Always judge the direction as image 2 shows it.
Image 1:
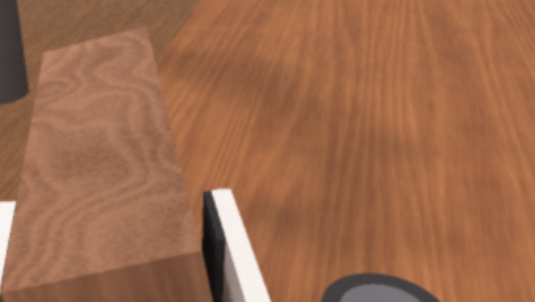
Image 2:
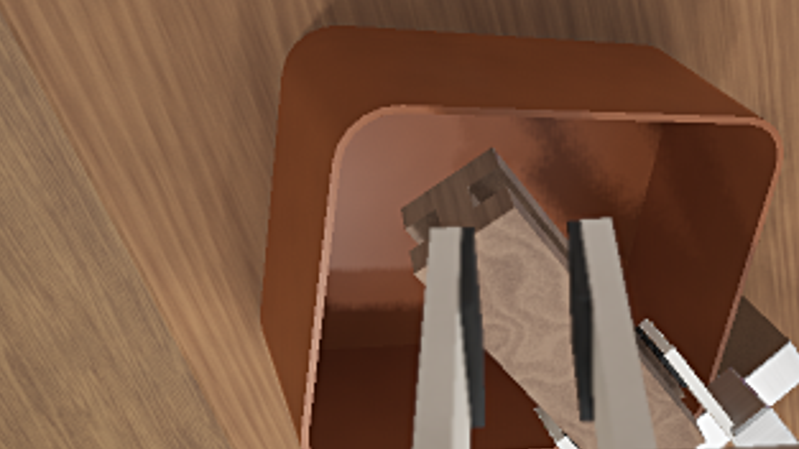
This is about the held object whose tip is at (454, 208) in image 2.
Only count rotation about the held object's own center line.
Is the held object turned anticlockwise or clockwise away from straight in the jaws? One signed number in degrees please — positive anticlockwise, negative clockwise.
-11
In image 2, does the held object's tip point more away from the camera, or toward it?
toward
